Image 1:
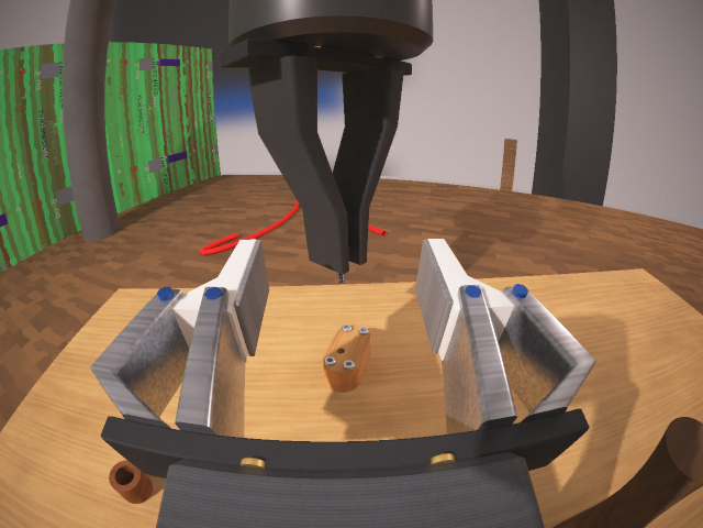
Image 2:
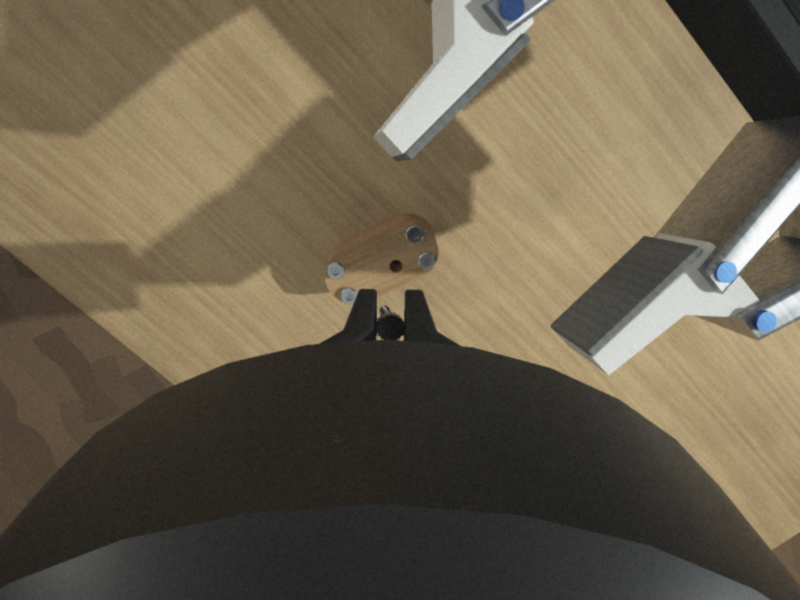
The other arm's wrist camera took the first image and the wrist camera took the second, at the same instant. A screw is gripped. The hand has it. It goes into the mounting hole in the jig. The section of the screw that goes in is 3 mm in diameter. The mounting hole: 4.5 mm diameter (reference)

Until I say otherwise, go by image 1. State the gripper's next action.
Swing the screw's tail end 8 deg away from the camera, pivoting on its tip. Shift the screw 2.0 mm left and 2.6 mm towards the camera. Then push it straight in.
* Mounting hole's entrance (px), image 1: [340, 350]
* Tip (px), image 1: [342, 282]
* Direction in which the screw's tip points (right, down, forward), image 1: [0.02, 0.83, 0.56]
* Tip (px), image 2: [384, 310]
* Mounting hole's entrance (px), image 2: [395, 266]
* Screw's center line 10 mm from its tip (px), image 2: [388, 321]
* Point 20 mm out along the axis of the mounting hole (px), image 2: [396, 285]
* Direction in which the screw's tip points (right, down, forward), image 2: [-0.12, -0.26, 0.96]
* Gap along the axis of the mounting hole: 40.3 mm
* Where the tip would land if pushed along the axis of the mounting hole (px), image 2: [386, 267]
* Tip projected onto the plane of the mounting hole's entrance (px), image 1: [344, 347]

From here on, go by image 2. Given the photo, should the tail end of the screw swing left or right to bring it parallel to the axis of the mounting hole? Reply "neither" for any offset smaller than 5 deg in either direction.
Left

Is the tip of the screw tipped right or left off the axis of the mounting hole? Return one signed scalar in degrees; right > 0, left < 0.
-6
